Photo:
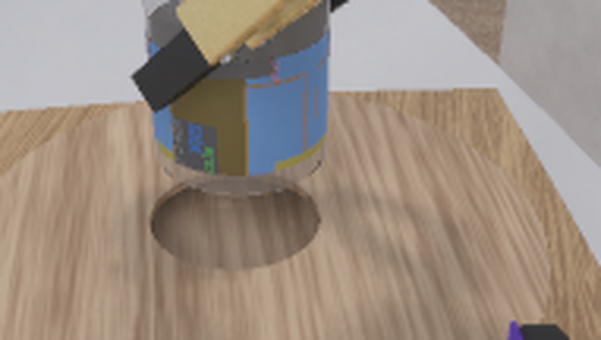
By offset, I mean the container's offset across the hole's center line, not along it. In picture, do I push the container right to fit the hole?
No
